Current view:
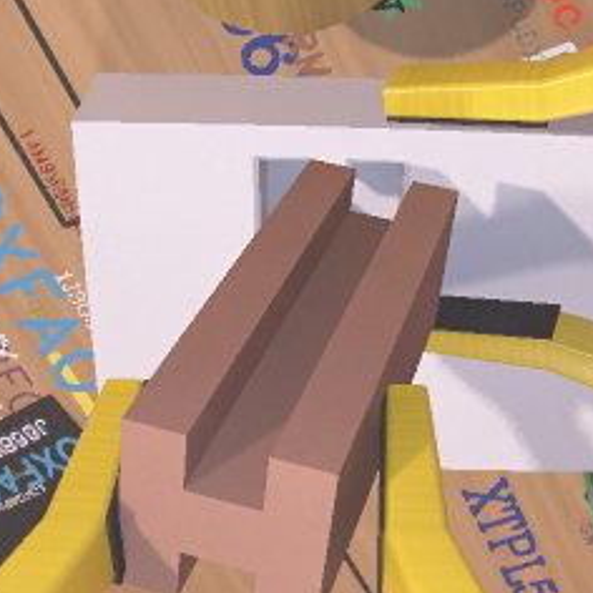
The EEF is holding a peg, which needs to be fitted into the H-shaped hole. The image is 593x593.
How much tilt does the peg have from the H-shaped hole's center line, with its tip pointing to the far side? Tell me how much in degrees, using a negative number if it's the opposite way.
+4

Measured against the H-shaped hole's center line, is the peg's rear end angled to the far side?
no

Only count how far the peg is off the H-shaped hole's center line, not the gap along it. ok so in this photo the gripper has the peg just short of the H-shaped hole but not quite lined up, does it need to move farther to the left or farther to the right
farther to the left

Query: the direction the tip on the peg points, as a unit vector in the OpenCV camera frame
[0.25, -0.45, 0.86]

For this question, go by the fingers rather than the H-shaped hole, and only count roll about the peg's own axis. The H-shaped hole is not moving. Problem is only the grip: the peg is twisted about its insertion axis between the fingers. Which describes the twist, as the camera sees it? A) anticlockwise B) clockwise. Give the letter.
B

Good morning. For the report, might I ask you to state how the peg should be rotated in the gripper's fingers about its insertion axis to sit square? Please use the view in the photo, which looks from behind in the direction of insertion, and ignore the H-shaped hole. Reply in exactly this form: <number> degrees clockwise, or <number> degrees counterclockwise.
7 degrees counterclockwise

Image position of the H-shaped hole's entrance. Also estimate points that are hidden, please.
(330, 227)

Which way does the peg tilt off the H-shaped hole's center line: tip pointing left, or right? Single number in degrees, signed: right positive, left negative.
+13

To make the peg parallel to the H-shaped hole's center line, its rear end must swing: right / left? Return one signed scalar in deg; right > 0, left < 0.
+13

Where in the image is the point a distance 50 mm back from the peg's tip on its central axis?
(281, 416)

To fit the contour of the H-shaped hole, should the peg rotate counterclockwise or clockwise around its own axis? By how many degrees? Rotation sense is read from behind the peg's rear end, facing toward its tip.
counterclockwise, 5 degrees

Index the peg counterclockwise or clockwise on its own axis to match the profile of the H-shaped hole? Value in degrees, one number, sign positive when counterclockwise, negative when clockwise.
+5

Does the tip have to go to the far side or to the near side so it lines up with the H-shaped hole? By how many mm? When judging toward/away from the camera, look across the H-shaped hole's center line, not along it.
far side, 10.7 mm

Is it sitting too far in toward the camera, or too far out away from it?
Too far in toward the camera

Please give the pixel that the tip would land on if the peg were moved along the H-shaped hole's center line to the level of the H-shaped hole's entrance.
(373, 174)

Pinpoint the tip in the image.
(374, 242)

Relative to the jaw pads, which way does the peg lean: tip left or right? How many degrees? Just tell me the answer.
right, 12 degrees
